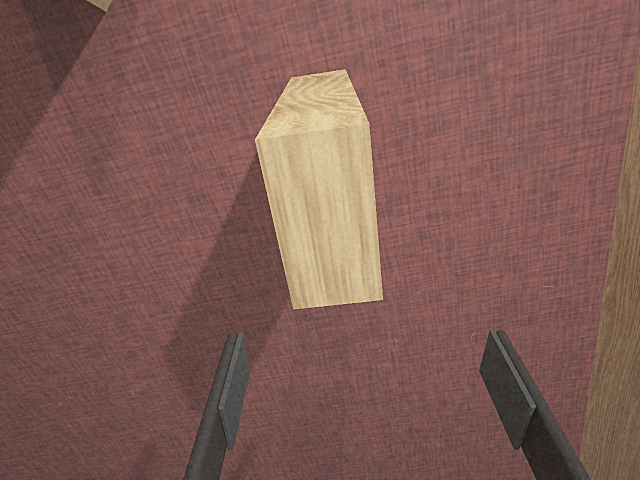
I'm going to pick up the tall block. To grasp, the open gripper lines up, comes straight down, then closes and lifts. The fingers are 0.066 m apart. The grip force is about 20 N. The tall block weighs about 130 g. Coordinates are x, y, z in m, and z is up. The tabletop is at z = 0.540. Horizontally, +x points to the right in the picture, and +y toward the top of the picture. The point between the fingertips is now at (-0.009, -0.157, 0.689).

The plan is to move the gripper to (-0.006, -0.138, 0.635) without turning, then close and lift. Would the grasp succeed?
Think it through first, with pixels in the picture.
Open fingertips: (276, 209) and (451, 206)
Their height above the table: 0.095 m
Way in: clear.
The fingers overlap it by 0.032 m from their tips.
Width at the pads: 0.034 m
Once gripped, the pads press on it head-on.
Weight: about 130 g
Center of mass: (325, 160), 0.009 m horizontally from the middle of where it's gripped
The pads can hold that.
Answer: Yes.

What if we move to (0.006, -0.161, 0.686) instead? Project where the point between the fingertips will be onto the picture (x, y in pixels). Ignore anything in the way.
(413, 356)

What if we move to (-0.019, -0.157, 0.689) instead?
(328, 351)

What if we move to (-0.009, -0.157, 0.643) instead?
(353, 260)
